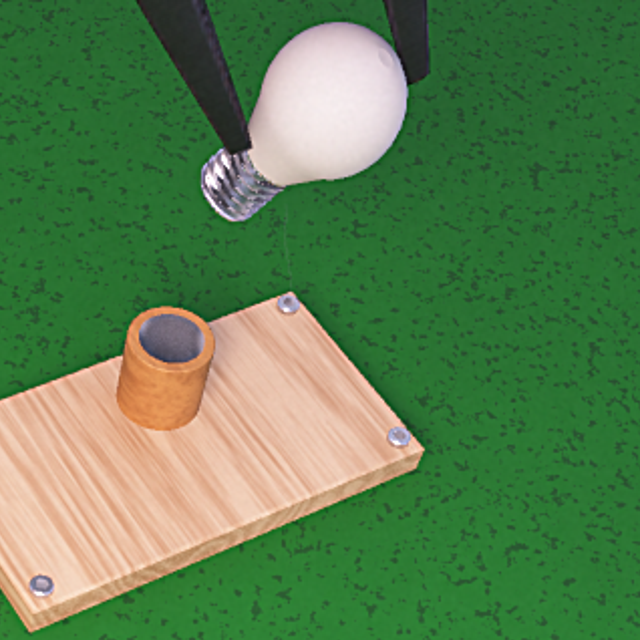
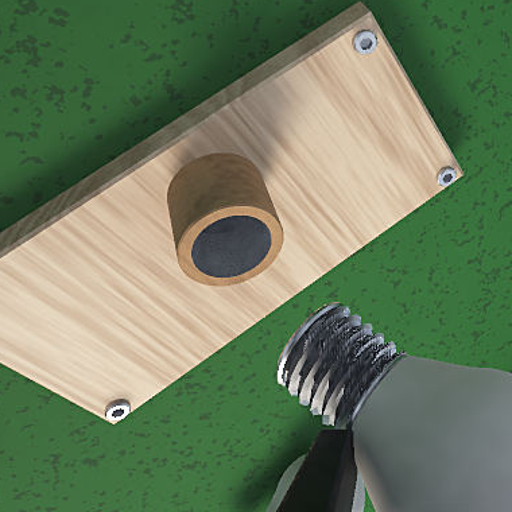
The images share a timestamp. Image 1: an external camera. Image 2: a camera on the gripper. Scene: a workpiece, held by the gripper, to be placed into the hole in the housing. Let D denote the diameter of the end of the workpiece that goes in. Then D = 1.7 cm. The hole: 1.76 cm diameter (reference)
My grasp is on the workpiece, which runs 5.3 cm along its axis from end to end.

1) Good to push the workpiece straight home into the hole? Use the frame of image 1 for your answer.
No. Swing the workpiece's back end 31° to the left and 3° away from the viewer, pivoting on its leading end. Move the workpiece 4.7 mm to the left and 10.2 mm toward the viewer. Then slide it straight in.
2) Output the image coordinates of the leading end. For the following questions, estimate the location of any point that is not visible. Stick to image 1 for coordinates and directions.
[224, 192]
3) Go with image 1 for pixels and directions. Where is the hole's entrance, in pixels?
[171, 338]
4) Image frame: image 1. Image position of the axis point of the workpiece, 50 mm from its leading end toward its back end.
[375, 66]
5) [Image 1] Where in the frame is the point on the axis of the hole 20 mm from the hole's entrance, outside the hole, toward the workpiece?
[184, 280]
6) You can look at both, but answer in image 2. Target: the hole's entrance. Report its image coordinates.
[232, 247]
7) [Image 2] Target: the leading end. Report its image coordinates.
[309, 340]
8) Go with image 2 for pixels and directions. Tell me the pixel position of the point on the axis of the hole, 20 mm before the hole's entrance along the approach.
[250, 307]
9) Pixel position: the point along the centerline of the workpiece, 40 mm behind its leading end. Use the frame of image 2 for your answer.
[496, 494]
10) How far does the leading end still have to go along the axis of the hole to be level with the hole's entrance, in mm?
40.6 mm
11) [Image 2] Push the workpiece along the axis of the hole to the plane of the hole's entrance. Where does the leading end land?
[260, 209]
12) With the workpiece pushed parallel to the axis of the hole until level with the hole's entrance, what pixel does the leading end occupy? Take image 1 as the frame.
[195, 315]
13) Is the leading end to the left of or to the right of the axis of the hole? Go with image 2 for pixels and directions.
right
